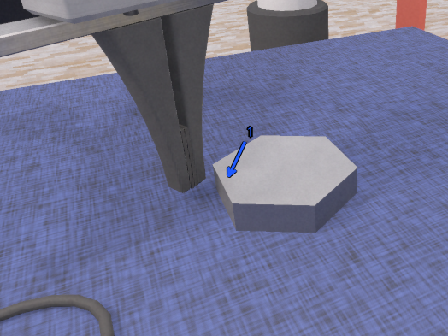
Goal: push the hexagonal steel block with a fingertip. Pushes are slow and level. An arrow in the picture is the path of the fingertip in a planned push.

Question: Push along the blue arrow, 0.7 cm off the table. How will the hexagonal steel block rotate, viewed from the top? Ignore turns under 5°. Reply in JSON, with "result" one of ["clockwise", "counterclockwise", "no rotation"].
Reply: {"result": "counterclockwise"}
